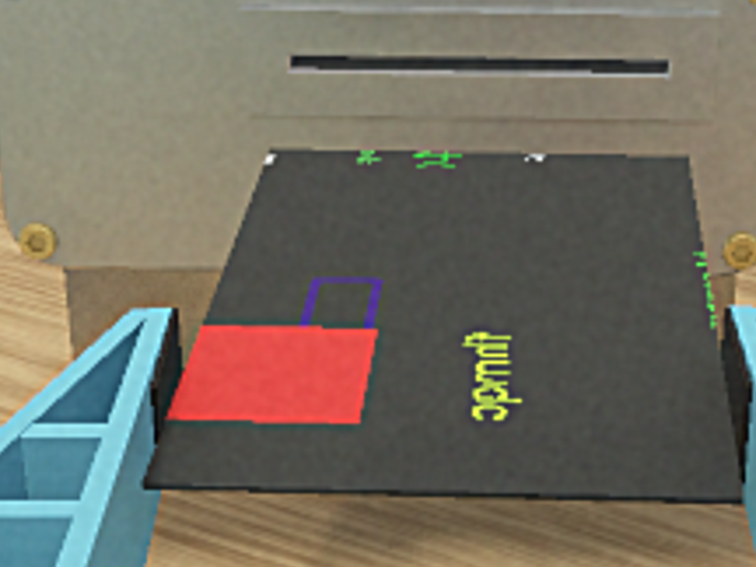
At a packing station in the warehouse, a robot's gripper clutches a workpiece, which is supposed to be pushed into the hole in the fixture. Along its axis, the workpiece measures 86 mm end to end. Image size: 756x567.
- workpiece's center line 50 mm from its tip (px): [459, 321]
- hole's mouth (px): [478, 65]
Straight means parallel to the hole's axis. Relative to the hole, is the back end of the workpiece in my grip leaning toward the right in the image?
No
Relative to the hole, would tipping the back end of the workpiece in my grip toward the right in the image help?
Yes
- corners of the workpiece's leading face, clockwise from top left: [280, 148], [677, 155], [677, 161], [281, 155]
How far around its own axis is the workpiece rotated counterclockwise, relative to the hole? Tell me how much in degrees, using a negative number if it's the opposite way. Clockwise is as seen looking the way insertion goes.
1
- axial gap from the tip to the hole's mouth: 35.7 mm
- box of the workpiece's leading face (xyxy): [280, 148, 677, 161]
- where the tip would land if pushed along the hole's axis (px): [478, 64]
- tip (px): [478, 155]
